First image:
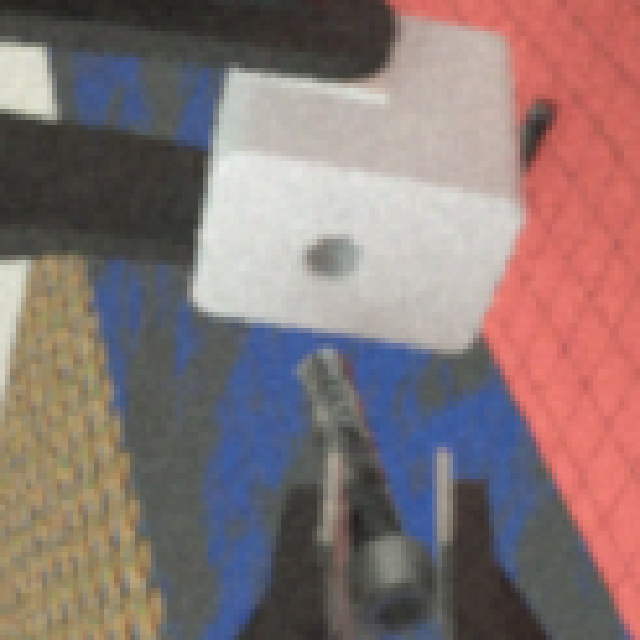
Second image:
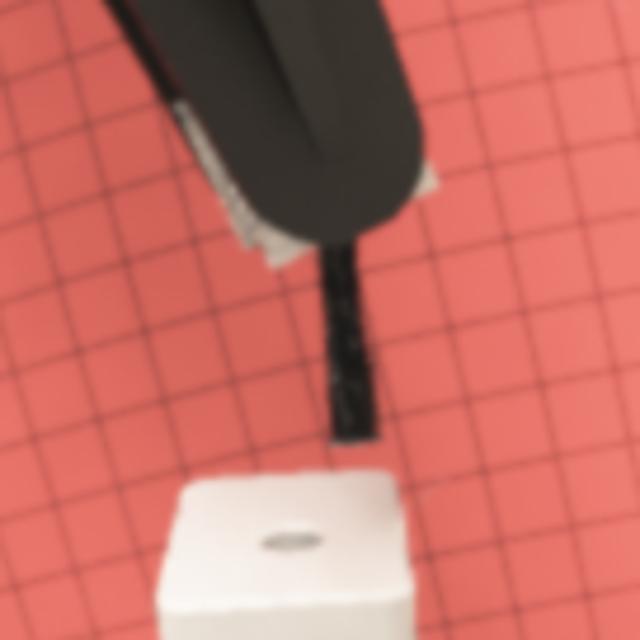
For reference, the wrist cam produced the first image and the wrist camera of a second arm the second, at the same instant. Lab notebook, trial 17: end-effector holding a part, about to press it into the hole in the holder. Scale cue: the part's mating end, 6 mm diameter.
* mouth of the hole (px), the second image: (291, 536)
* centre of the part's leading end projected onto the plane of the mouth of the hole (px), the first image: (325, 305)
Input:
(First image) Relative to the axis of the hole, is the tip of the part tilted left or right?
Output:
left
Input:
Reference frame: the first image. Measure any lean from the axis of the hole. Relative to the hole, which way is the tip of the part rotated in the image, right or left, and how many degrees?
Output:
Left, 15 degrees
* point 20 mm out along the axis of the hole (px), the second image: (279, 351)
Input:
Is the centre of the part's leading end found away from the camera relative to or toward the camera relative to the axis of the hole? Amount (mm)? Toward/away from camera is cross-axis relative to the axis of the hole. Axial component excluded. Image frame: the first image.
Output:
7.1 mm away
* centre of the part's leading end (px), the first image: (322, 366)
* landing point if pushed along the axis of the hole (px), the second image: (360, 531)
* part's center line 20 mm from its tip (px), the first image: (366, 502)
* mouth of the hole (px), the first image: (334, 261)
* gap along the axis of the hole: 9.7 mm
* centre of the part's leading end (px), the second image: (356, 443)
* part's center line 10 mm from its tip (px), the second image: (346, 346)
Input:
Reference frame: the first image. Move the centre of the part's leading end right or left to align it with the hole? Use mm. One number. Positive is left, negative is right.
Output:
-0.8
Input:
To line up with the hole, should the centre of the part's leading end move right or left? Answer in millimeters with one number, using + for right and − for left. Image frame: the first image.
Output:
0.8
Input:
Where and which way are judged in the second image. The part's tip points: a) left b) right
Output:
b
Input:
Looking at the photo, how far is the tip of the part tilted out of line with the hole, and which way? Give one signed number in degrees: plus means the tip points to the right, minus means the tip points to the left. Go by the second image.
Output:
3°
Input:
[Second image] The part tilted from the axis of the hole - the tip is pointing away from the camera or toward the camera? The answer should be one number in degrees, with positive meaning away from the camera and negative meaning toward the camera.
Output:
-14
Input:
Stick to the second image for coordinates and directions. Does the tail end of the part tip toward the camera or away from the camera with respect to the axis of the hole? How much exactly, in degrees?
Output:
14 degrees away
